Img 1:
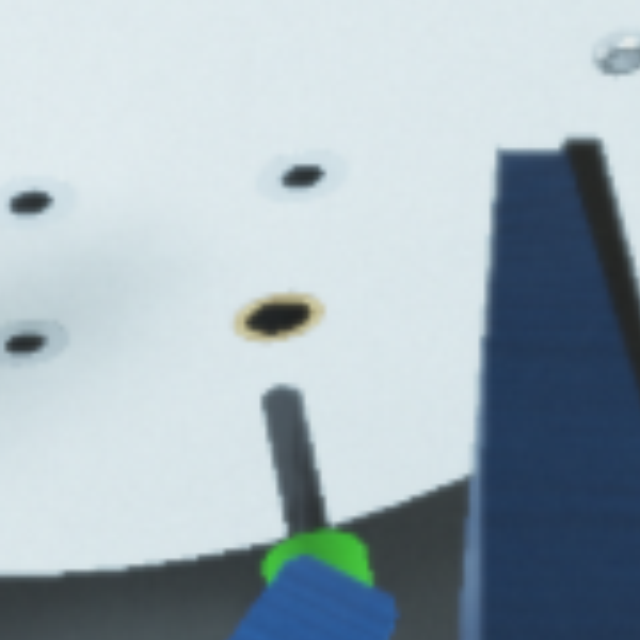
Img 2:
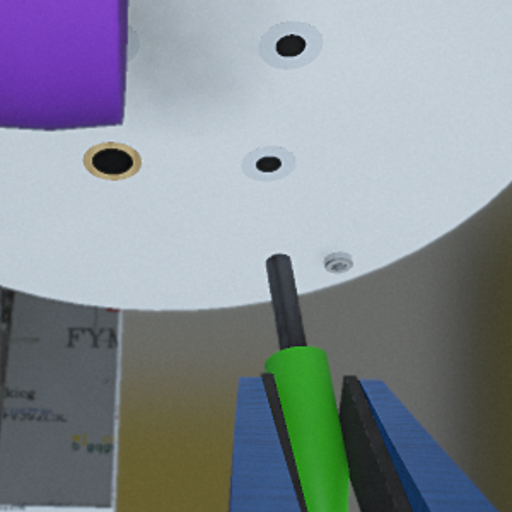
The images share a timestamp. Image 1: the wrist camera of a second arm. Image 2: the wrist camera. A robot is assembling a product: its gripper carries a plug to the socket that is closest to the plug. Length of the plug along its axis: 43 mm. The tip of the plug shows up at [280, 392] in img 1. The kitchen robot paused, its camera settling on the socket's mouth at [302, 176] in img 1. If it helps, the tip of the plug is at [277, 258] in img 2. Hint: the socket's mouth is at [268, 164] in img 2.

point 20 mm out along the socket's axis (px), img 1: [340, 355]
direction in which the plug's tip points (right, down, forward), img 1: [-0.14, -0.76, 0.63]
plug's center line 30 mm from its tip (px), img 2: [309, 437]
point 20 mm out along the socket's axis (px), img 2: [273, 263]
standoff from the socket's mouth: 23 mm
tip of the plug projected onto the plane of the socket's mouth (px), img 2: [271, 139]
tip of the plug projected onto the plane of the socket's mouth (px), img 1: [239, 184]
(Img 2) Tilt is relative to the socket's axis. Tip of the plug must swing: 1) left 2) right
2
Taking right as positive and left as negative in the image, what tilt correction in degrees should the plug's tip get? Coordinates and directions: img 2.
6°
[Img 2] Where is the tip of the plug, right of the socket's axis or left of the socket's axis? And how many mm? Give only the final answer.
right, 1 mm
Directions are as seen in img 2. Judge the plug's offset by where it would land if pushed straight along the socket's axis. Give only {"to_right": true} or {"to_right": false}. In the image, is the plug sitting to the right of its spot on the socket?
{"to_right": true}
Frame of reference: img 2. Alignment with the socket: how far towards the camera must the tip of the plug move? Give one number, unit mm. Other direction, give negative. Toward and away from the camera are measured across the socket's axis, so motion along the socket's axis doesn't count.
-6
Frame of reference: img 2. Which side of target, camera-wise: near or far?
Near.
